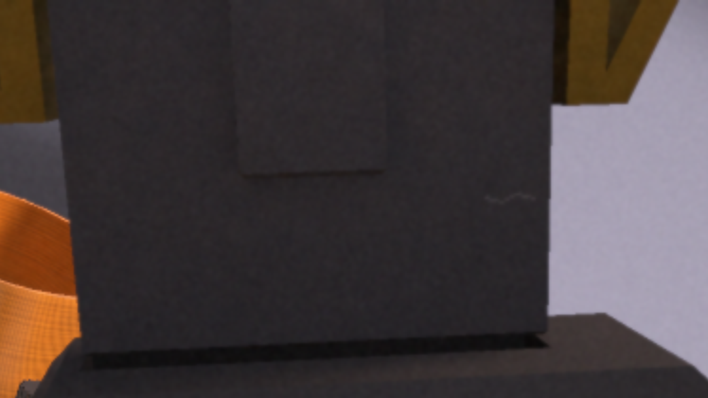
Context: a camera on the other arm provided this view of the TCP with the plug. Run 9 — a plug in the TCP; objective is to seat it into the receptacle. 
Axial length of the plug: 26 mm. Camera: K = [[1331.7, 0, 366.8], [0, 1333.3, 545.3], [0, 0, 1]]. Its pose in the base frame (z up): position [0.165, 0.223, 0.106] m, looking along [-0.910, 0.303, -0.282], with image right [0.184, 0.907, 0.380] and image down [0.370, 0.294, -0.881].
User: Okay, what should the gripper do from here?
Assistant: It's lined up and straight, so guide it straight in.
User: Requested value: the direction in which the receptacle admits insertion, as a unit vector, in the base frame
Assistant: [0.05, 0.40, -0.91]
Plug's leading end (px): (314, 335)
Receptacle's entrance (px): (315, 347)
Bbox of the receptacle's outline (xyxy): [79, 326, 552, 371]
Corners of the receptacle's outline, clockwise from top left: (90, 346), (524, 326), (552, 347), (79, 371)
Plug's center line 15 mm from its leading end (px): (306, 121)
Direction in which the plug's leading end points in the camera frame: [0.03, 0.94, 0.33]
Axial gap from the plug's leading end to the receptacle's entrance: 1 mm
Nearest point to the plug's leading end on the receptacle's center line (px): (314, 335)
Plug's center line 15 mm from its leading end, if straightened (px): (306, 121)
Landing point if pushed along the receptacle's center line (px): (315, 347)
